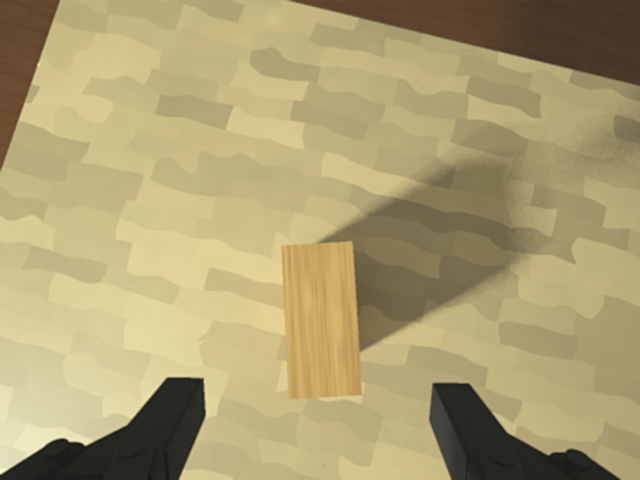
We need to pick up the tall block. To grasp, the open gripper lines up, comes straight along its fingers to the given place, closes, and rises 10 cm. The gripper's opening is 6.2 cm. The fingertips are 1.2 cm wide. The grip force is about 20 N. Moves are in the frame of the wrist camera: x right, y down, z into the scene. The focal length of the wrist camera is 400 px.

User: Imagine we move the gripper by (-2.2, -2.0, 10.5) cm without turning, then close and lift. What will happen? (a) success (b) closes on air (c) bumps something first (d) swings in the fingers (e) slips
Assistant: c
